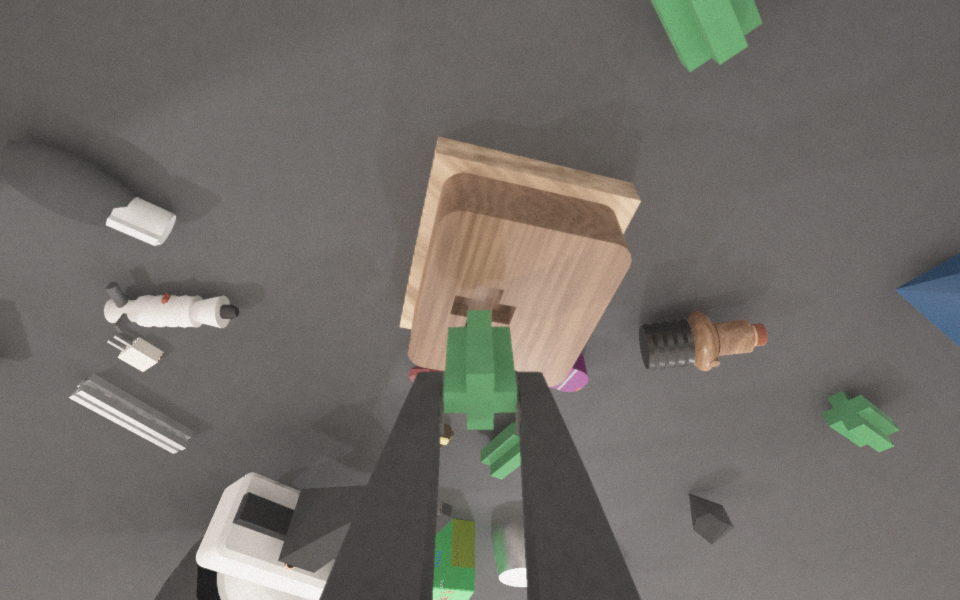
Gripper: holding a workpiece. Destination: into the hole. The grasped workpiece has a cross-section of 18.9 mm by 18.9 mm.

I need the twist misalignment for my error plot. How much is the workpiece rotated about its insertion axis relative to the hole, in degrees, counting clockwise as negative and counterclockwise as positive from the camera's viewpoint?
14°
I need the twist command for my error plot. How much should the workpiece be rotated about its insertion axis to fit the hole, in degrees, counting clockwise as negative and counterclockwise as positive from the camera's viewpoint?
-14°
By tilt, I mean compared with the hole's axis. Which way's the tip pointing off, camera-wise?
Away from the camera.
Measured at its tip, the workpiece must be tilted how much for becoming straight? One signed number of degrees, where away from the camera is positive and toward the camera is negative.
-11°
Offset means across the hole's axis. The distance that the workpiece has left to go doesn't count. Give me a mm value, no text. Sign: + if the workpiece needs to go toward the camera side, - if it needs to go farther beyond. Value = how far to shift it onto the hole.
1.3
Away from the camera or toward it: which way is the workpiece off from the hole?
away
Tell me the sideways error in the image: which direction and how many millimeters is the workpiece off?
Left, 1.3 mm
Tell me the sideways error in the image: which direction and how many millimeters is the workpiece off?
Left, 1.3 mm
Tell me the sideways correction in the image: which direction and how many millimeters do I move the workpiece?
Right, 1.3 mm
